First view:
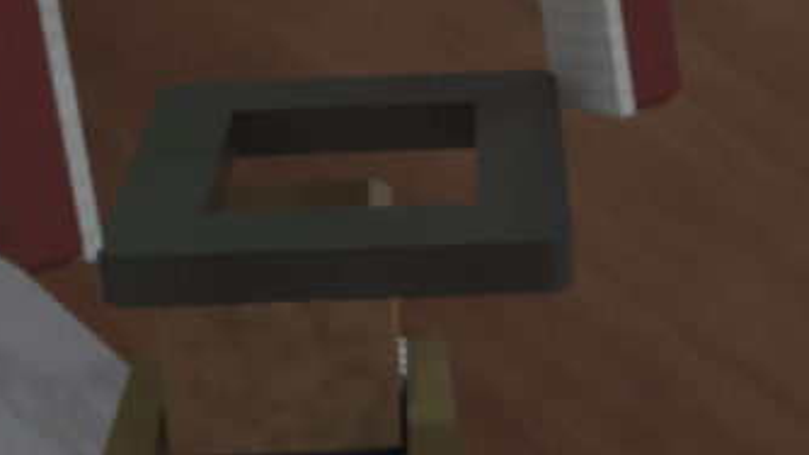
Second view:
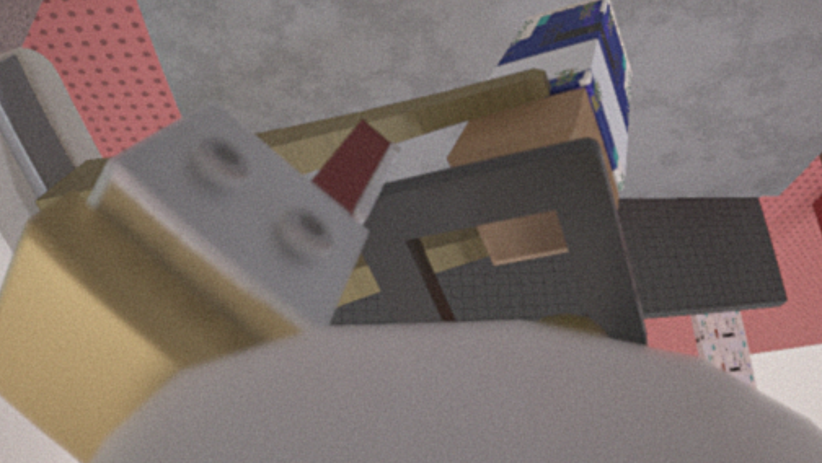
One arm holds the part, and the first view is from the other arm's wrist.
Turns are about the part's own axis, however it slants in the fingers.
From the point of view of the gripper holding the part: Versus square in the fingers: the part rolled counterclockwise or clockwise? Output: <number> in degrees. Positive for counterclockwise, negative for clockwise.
-30.7
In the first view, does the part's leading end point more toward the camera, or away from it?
away
